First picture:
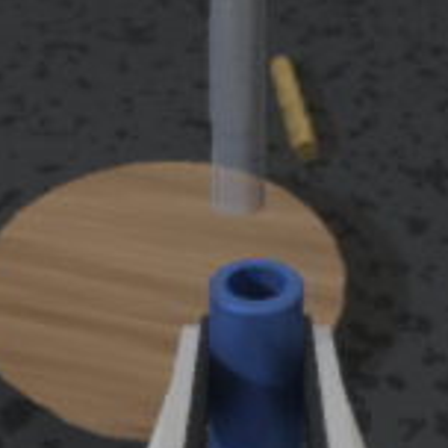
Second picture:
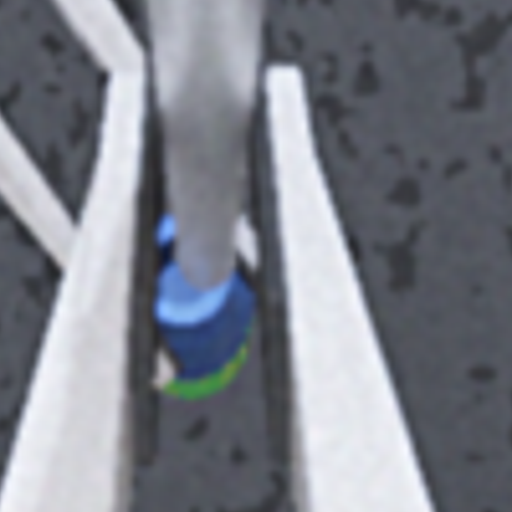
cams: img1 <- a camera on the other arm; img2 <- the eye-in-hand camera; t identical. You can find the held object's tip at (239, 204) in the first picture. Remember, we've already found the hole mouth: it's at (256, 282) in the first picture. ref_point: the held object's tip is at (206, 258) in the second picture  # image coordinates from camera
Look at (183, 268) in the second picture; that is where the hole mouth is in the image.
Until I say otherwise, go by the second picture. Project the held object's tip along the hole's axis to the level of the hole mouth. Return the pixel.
(206, 268)

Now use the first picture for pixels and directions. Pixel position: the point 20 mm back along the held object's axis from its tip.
(238, 63)

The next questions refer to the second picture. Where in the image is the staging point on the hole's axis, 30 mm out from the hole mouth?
(180, 238)

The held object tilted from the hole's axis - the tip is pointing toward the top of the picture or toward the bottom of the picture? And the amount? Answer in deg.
0.0°

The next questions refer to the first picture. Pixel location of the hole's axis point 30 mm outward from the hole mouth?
(256, 71)

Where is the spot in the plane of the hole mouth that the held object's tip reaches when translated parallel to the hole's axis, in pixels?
(239, 274)

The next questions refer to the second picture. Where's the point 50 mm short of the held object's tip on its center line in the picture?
(206, 197)
